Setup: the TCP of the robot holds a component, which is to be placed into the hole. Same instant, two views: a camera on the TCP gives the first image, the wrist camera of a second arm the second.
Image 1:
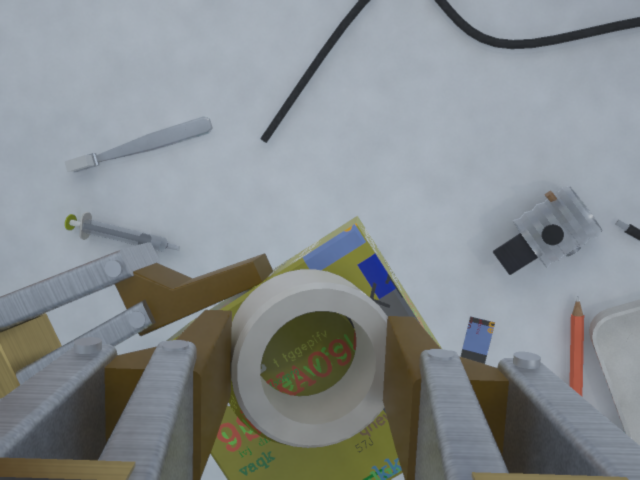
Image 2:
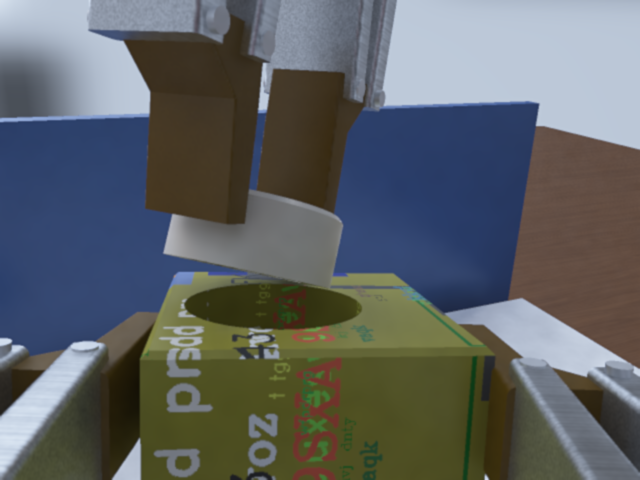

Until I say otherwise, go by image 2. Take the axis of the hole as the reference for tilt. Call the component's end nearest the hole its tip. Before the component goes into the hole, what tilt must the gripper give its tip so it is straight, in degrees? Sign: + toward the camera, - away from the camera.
-13°

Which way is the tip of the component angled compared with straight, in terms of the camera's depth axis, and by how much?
Toward the camera, 13°

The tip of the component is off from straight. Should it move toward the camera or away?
away

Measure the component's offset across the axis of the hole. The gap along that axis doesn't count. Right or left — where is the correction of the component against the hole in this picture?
Right

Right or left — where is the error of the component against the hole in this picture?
Left

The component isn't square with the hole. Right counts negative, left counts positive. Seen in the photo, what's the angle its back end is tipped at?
-11°

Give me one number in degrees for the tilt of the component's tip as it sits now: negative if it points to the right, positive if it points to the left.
+11°

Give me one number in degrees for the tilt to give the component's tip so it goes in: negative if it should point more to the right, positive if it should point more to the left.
-11°

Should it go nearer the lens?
Yes

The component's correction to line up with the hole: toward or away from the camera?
Toward
